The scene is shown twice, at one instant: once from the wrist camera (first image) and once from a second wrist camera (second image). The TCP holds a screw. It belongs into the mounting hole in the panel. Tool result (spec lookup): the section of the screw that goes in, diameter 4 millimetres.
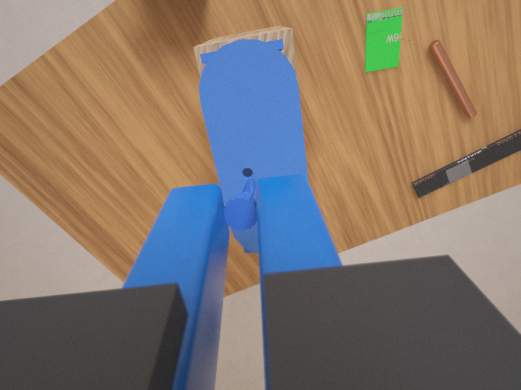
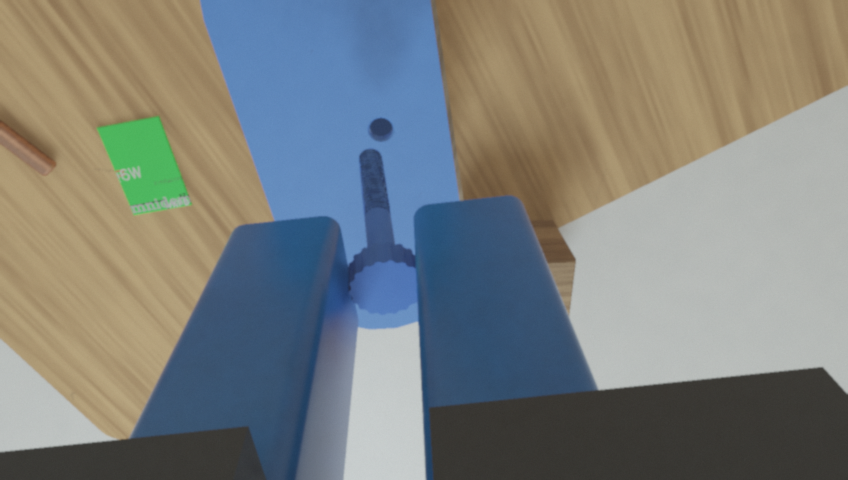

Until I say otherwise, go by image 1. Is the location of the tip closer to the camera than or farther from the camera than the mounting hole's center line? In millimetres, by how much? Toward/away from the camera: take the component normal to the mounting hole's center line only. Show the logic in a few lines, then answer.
Image 1: tip at (251, 183), mounting hole at (247, 173)
Image 2: tip at (370, 158), mounting hole at (381, 129)
Let g be the gap along the axis, d the offset away from image 1's camera, and s the offset to the right in image 1
s ≈ 2.0 mm
In image 1 it looks 3.4 mm out along the axis: 0.34 g + 0.94 d - 0.02 s = 3.4
In image 2 it looks 4.6 mm out along the axis: 0.4 g - 0.91 d - 0.14 s = 4.6
Solving: g = 11.3 mm, d = -0.4 mm
So: closer, 0.4 mm
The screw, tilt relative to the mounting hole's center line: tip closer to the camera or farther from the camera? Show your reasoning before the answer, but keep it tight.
If it were straight, the screw would be seen about 22° from end-on
It's seen about 17° from end-on
Its tail end leans 22 - 17 = 5° closer to the camera, so its tip points farther from the camera
So: farther
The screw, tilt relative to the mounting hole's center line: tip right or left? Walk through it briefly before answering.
Tip at (251, 183)
30 mm back along its center line: (241, 213)
If it were straight, that would be at (247, 223)
The difference has a component of 7.4 px left
At about 3.66 px/mm, that's 7.4 / 3.66 = 2.0 mm
Its tail end leans asin(2.0 / 30) = 4° that way, so its tip points right
So: right
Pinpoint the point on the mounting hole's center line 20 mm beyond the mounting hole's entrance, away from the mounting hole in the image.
(244, 193)
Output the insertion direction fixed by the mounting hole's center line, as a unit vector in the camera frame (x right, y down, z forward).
[0.01, -0.41, 0.91]
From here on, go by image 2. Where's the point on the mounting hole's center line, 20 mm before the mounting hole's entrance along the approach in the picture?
(384, 182)
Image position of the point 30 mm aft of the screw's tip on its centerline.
(385, 283)
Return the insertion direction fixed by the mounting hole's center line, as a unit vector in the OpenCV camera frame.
[-0.08, -0.56, 0.83]
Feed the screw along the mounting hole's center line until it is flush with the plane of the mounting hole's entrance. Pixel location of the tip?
(369, 130)
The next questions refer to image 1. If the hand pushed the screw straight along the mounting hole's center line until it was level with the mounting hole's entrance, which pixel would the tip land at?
(252, 173)
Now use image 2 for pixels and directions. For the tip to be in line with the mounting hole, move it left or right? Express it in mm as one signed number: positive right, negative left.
2.1
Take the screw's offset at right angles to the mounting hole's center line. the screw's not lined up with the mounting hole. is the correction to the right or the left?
to the right
